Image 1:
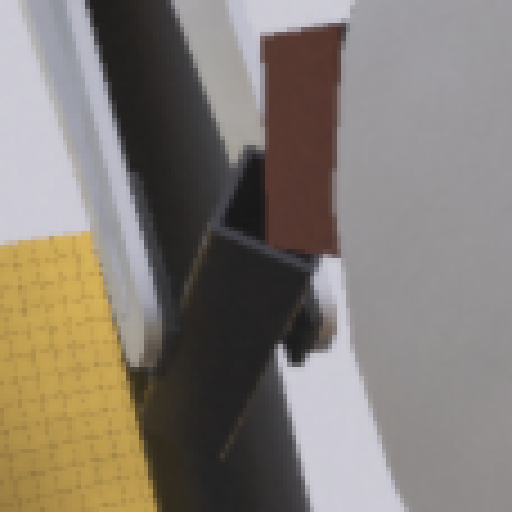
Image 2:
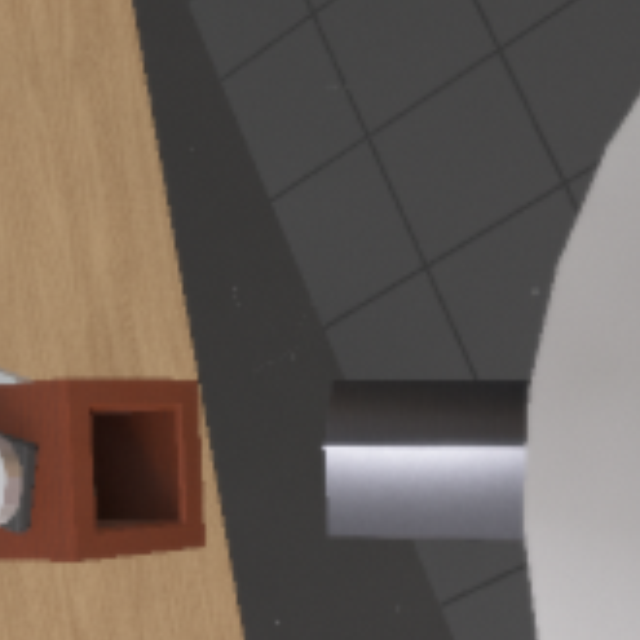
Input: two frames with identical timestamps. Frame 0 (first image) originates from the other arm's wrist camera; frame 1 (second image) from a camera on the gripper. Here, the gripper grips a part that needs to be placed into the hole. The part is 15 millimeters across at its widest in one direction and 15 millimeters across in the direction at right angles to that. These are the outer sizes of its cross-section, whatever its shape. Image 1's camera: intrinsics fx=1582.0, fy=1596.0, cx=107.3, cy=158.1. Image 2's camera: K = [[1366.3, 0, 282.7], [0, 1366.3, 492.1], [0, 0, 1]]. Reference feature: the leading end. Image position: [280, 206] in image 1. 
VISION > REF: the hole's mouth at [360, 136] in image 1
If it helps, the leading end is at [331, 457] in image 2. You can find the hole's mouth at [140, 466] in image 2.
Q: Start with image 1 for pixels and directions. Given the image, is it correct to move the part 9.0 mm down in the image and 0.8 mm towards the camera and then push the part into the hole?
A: No. That move goes the wrong way. Swing the part's rear end 34° up in the image and 8° towards the camera, pivoting on its leading end. Roll it 32° clockwise, as seen from its rear end. Shift the part 9.0 mm up in the image and 0.8 mm towards the camera. Then push it straight in.

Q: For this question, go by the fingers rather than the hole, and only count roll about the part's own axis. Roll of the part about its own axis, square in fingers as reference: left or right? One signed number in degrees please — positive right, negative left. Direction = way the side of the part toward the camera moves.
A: -33
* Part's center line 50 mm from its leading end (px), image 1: [205, 377]
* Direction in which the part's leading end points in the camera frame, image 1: [0.14, -0.55, -0.82]
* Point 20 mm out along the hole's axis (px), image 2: [250, 462]
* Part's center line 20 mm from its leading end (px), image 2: [491, 459]
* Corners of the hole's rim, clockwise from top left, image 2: [93, 409], [178, 408], [183, 520], [98, 528]
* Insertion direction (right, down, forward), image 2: [-0.75, 0.01, 0.66]
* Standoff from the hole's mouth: 25.5 mm
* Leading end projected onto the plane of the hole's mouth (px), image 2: [188, 463]
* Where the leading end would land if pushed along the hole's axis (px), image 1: [362, 216]

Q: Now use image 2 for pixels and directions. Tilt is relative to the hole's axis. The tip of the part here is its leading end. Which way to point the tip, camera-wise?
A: Away from the camera.

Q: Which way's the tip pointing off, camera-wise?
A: Toward the camera.
